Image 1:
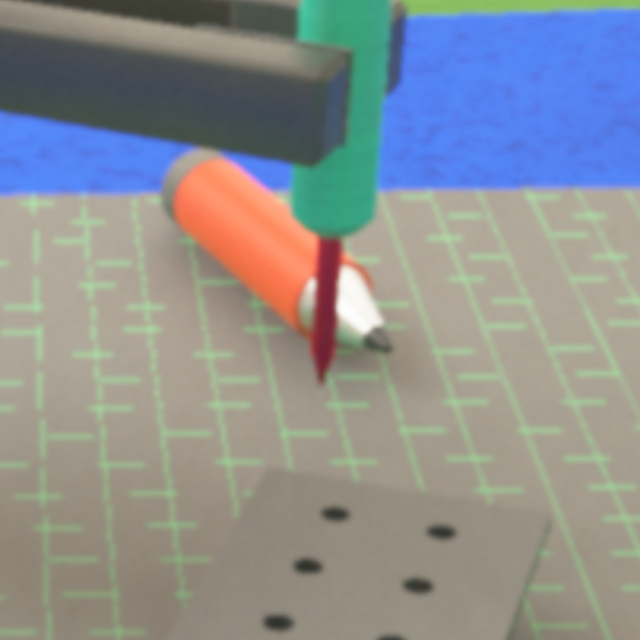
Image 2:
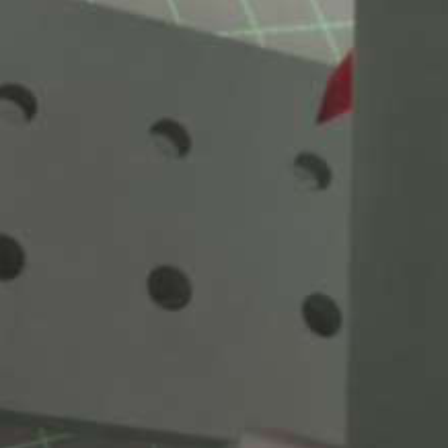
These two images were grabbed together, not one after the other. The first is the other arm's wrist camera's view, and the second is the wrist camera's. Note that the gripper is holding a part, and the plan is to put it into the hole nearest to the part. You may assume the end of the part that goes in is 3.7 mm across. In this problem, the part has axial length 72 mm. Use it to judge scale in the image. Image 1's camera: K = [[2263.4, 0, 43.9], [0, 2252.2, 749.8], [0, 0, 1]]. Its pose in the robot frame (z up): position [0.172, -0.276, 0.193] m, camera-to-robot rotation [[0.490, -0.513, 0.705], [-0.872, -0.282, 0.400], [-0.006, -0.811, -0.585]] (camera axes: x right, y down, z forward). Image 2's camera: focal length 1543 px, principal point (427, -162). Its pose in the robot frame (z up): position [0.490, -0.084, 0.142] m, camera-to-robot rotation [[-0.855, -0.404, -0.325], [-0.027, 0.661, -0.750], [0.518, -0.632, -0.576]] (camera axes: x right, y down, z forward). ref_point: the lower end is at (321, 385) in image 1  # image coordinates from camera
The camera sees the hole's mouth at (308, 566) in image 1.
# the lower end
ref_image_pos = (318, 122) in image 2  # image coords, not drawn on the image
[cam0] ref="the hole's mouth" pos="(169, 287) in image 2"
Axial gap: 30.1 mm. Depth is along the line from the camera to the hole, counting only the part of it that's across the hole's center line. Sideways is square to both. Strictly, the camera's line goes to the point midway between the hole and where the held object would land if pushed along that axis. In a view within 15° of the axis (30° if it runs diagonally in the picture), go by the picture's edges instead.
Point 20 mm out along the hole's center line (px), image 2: (264, 182)
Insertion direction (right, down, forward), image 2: [-0.52, 0.63, 0.58]
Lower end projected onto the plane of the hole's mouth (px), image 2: (169, 287)
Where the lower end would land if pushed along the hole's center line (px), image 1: (308, 566)
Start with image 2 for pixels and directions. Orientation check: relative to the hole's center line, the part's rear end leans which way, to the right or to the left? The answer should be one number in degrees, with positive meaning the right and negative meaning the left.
-1
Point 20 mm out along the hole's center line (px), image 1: (316, 448)
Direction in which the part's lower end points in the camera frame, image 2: [-0.49, 0.63, 0.60]
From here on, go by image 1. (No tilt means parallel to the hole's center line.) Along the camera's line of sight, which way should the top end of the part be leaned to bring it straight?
Toward the camera
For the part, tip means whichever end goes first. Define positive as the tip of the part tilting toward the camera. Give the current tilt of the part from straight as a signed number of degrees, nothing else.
2
